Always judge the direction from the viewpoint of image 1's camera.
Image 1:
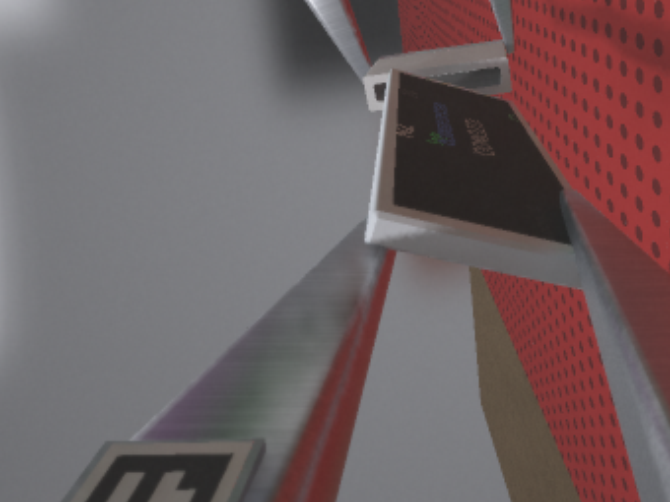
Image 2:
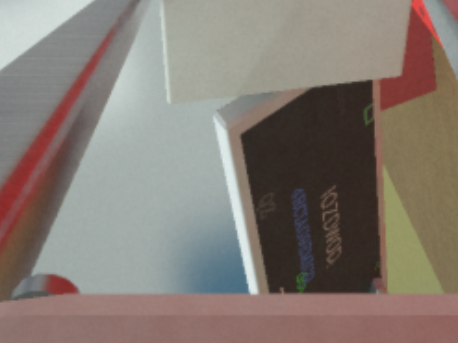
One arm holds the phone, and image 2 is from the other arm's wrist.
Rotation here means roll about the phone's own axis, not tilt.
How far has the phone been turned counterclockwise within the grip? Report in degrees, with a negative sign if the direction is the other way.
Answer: -18.1
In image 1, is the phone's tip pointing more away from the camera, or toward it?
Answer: away
